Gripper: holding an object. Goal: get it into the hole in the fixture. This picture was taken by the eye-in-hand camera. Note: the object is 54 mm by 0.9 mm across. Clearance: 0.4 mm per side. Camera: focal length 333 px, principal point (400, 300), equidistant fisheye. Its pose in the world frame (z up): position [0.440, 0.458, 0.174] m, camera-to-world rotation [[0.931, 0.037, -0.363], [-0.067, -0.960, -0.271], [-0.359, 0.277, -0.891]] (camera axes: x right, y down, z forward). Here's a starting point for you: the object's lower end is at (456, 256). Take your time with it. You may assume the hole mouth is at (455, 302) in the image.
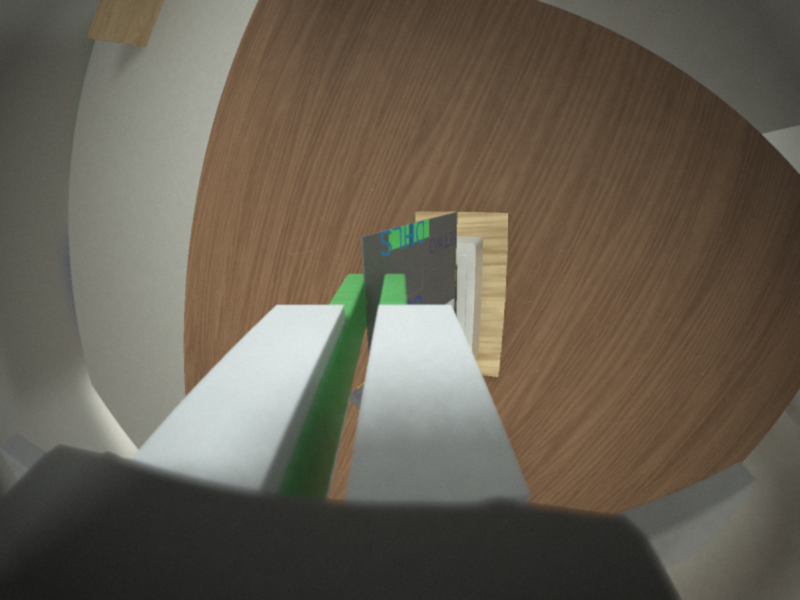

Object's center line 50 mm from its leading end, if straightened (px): (434, 272)

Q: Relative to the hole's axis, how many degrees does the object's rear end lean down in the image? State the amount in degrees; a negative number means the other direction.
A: 5

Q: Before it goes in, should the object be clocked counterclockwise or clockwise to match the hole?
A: counterclockwise

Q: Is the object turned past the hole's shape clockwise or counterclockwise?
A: clockwise

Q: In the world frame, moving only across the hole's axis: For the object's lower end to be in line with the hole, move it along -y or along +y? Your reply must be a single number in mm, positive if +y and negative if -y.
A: -37.7

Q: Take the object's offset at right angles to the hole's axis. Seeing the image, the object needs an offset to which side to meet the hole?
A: The left

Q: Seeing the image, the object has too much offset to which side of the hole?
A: The right

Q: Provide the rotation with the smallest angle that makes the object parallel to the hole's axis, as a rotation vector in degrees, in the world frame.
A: [-4, 13, 0]

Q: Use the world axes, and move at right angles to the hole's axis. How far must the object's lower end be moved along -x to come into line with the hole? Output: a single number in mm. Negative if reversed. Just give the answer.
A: 7.3

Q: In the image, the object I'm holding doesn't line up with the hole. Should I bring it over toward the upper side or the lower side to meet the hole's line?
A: lower

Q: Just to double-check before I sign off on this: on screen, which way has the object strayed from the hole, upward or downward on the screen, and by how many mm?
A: Upward, 38.1 mm
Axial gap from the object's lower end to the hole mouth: 27.9 mm
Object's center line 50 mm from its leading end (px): (412, 278)
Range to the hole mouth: 24.1 cm

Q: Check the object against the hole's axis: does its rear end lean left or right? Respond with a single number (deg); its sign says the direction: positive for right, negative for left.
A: -13

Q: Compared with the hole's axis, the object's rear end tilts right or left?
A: Left

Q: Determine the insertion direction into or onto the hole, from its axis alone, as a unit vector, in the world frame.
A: [0.00, 0.00, -1.00]
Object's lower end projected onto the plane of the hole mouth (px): (464, 249)
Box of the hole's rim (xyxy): [453, 265, 457, 336]
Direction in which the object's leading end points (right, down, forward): [0.56, -0.33, 0.76]
